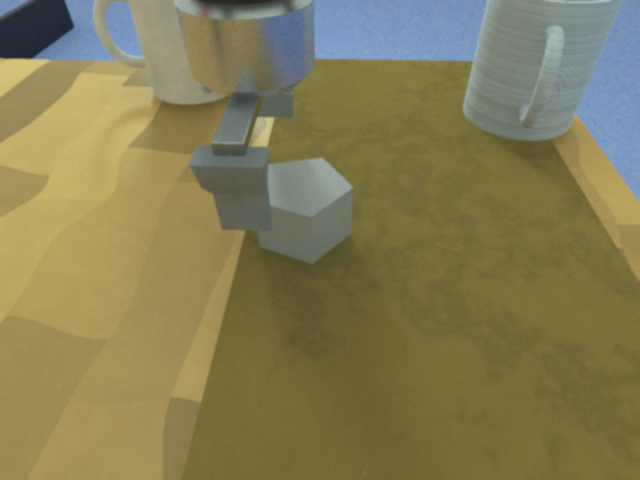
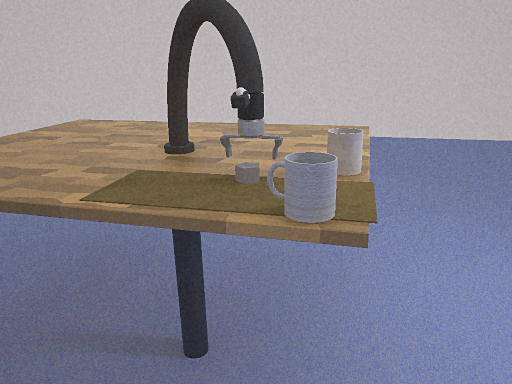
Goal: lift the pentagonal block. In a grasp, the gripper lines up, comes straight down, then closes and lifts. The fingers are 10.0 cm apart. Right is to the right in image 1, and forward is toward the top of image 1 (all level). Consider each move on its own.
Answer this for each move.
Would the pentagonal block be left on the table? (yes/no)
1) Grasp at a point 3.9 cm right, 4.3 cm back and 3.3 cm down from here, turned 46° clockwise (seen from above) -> yes
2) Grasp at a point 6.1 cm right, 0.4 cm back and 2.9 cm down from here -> yes
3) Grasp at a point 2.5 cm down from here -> no
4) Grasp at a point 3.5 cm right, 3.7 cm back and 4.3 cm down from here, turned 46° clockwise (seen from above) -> yes
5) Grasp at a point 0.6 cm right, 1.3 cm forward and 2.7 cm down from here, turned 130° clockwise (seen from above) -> no
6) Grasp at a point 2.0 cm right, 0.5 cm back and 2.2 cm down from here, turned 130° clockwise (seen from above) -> no
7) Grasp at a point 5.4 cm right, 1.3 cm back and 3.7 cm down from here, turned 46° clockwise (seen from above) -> yes
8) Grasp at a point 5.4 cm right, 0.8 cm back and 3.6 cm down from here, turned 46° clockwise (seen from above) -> yes
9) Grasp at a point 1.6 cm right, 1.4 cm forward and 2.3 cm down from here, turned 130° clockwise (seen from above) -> no
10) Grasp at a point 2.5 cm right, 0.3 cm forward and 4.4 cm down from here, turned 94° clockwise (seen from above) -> no
